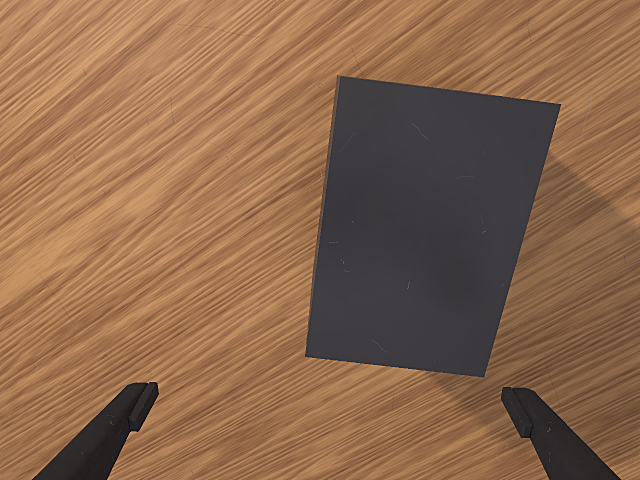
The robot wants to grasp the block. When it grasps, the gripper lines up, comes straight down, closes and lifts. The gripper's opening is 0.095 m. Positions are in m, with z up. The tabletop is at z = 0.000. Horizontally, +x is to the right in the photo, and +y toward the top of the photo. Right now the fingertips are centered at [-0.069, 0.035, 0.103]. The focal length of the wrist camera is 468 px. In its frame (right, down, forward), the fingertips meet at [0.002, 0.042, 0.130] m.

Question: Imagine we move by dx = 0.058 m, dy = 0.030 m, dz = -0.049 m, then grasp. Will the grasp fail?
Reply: Yes
